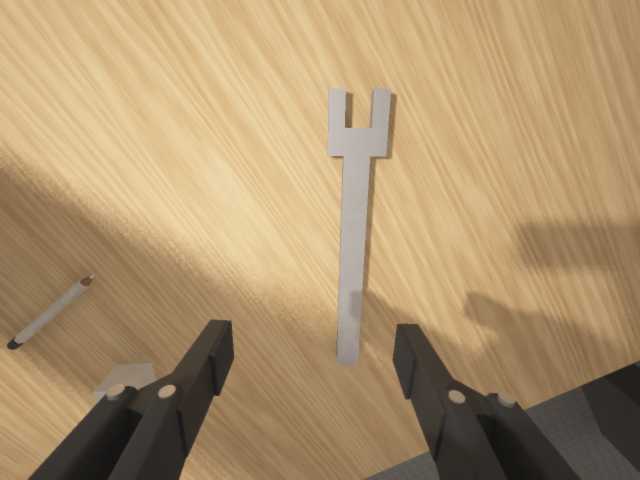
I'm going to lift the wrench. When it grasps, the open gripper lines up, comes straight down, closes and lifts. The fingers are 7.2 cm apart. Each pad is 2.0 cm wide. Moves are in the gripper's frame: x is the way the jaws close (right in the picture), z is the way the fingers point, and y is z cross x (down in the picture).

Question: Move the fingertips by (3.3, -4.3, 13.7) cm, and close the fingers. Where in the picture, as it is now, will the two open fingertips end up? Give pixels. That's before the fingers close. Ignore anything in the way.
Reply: (314, 194) and (399, 197)

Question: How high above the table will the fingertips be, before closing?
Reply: 0.7 cm

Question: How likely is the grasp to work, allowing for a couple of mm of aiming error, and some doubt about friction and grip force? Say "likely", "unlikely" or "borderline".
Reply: likely
